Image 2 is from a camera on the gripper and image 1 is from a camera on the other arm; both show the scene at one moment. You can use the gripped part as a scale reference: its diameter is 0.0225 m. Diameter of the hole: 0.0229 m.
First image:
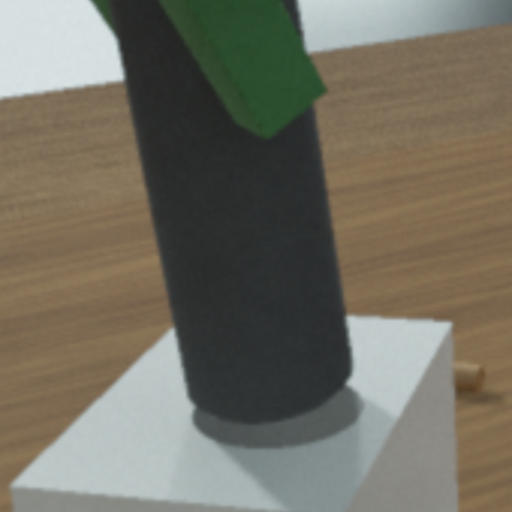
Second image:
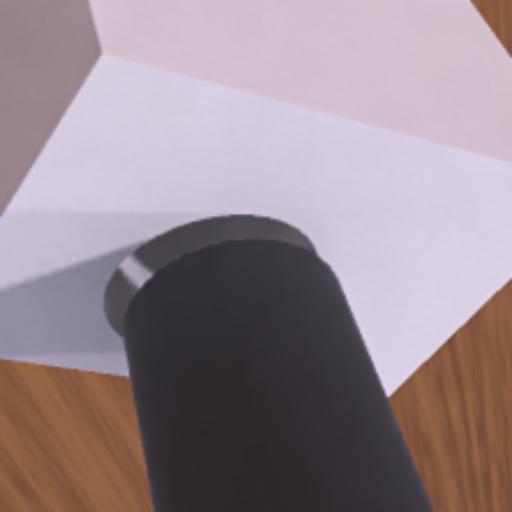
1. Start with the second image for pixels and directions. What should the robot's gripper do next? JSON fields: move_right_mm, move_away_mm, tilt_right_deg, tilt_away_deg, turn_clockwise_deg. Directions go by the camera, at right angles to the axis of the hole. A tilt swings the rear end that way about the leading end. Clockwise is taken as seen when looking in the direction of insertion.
{"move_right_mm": -1.2, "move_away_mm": 0.2, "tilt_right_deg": 1, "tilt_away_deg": 6, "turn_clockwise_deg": 0}
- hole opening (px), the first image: [278, 409]
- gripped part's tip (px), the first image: [272, 387]
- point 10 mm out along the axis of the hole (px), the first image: [273, 339]
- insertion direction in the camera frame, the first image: [0.04, 0.95, 0.30]
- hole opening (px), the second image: [211, 288]
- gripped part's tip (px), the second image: [229, 306]
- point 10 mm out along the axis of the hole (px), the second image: [238, 375]
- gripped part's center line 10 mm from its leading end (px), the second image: [254, 391]
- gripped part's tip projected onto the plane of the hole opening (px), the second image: [222, 284]
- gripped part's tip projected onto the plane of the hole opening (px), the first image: [273, 406]
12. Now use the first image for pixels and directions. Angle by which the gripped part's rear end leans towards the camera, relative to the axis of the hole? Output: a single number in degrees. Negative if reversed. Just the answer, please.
3
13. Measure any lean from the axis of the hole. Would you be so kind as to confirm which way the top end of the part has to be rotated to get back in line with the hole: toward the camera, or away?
Away
